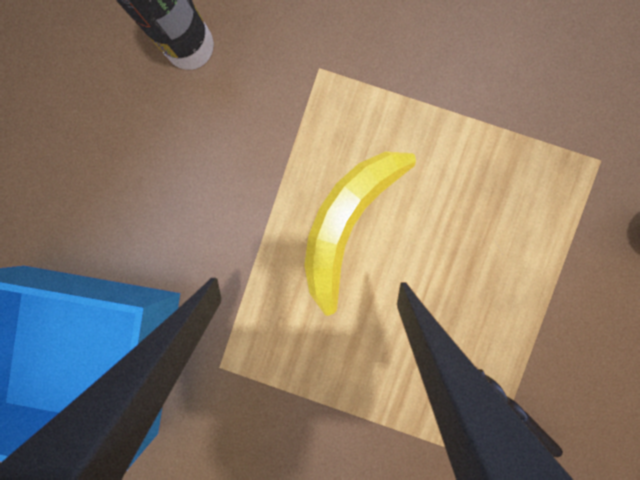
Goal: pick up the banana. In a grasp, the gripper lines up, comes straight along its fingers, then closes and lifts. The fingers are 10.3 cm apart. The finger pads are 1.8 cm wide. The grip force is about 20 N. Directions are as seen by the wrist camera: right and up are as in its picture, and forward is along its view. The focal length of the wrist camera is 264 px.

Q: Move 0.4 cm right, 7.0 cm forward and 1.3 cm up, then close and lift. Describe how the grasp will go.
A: It's held firmly, and lifts cleanly.

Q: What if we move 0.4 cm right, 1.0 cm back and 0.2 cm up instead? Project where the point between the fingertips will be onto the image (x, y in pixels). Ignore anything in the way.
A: (315, 291)
